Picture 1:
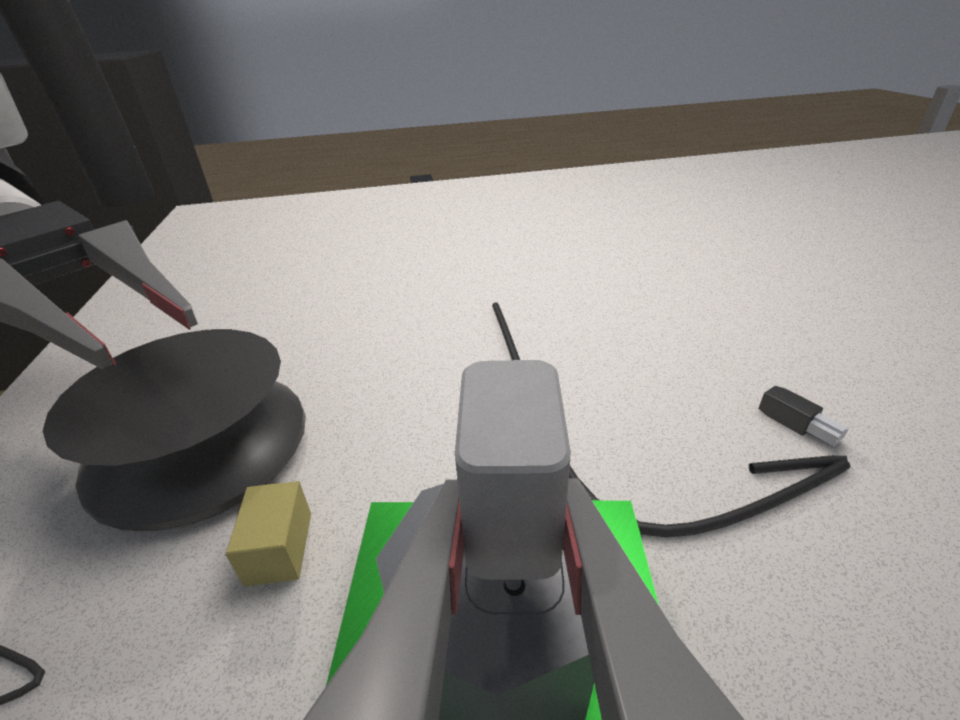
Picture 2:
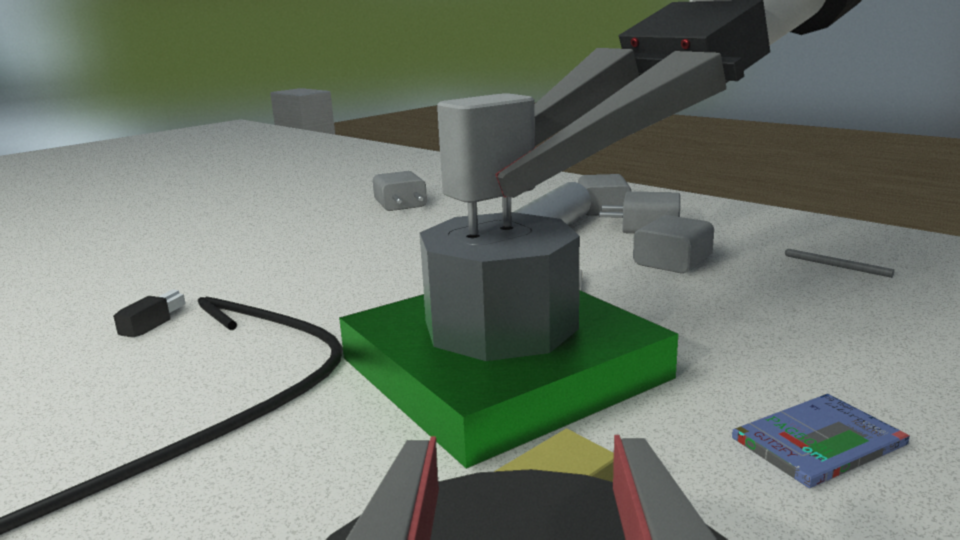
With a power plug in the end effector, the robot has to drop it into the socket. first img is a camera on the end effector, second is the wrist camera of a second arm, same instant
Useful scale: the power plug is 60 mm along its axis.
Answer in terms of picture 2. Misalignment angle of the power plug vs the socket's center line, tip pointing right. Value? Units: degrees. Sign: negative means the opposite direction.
0
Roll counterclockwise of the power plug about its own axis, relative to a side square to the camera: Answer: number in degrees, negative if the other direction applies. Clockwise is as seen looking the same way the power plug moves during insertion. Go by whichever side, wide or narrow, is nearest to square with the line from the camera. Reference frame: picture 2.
34
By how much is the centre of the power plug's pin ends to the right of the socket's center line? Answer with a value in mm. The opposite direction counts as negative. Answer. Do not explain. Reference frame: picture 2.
0.3
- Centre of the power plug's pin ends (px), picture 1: (512, 554)
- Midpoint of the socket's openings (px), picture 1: (513, 556)
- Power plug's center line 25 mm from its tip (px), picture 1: (511, 501)
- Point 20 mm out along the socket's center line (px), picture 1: (513, 514)
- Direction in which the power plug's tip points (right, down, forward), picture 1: [0.04, 0.81, 0.58]
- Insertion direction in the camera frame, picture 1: [0.04, 0.81, 0.58]
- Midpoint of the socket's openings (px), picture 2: (490, 232)
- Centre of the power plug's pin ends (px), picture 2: (490, 230)
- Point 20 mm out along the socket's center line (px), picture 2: (488, 190)
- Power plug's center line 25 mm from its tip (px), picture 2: (488, 177)
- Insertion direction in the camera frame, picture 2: [0.04, 0.94, 0.35]
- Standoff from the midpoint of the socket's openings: 1.0 mm
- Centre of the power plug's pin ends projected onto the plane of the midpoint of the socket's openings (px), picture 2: (490, 232)
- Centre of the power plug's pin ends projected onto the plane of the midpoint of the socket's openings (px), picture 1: (512, 556)
